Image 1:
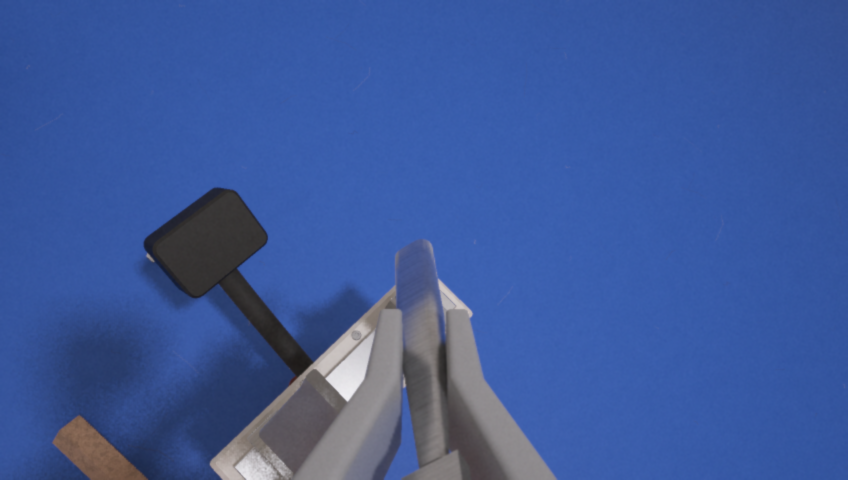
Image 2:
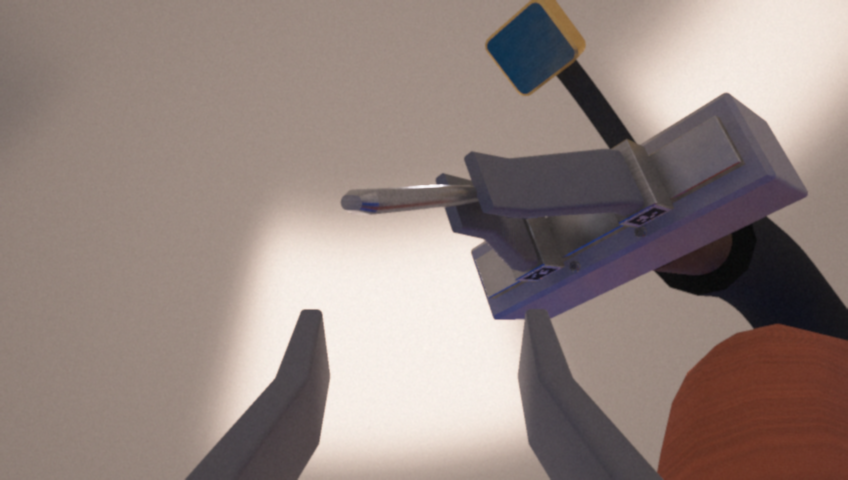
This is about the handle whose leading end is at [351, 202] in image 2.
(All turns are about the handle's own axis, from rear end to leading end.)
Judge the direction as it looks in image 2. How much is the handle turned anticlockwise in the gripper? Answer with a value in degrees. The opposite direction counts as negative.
-31
